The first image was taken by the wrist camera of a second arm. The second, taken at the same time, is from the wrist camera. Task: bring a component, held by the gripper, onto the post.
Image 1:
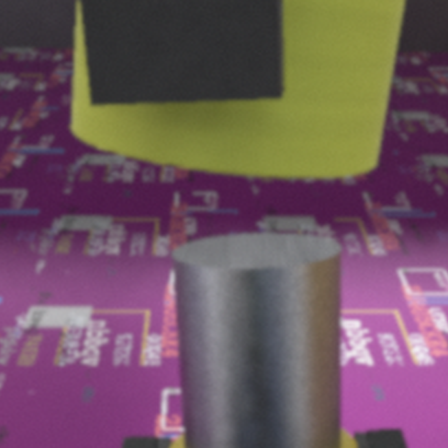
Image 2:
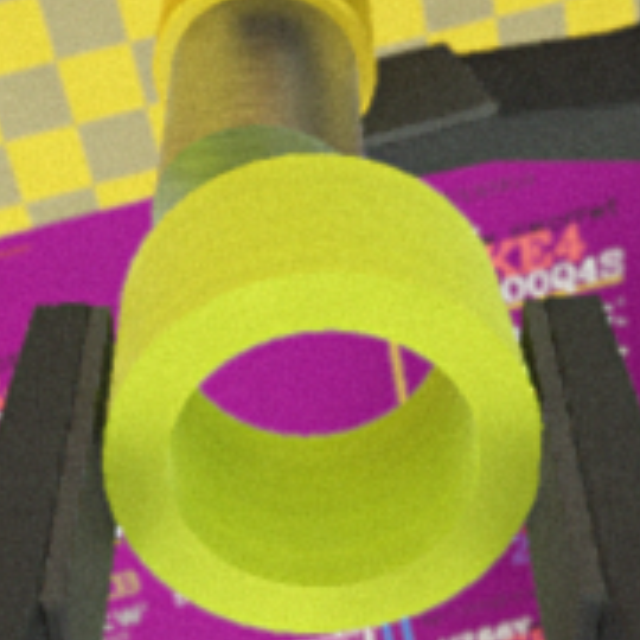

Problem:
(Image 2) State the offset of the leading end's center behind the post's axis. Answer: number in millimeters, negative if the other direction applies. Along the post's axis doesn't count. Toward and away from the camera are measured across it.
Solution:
3
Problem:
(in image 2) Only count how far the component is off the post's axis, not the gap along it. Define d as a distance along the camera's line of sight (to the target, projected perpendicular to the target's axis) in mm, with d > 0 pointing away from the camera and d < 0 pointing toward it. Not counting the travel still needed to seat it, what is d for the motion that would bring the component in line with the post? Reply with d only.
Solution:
-3
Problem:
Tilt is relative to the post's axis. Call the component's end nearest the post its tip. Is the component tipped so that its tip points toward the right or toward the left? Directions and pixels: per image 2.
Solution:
Its tip points toward the left.
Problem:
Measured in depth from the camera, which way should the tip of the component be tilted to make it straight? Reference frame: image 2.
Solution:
Toward the camera
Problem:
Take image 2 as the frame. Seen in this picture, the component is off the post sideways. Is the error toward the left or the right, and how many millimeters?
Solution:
Toward the right, 5 mm
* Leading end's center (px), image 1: (225, 145)
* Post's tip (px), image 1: (256, 249)
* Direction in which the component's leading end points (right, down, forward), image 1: [-0.11, 0.92, 0.38]
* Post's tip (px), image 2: (259, 215)
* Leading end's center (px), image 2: (310, 324)
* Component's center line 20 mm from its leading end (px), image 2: (323, 460)
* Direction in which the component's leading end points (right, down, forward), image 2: [-0.03, -0.44, 0.90]
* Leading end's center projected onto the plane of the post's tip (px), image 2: (309, 236)
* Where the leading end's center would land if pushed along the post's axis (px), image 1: (229, 258)
